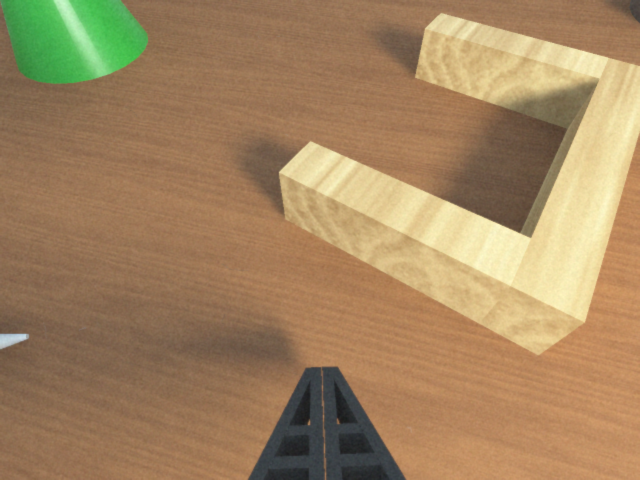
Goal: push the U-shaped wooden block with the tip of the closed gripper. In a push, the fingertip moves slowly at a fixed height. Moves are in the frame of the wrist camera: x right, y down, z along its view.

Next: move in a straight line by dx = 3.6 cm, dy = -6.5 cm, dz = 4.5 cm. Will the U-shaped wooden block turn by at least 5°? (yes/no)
yes

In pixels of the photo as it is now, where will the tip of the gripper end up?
[408, 185]

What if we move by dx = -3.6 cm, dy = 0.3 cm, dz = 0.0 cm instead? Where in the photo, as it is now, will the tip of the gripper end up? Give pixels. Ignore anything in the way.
[199, 393]

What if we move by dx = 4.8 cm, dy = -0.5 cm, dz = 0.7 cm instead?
[477, 358]
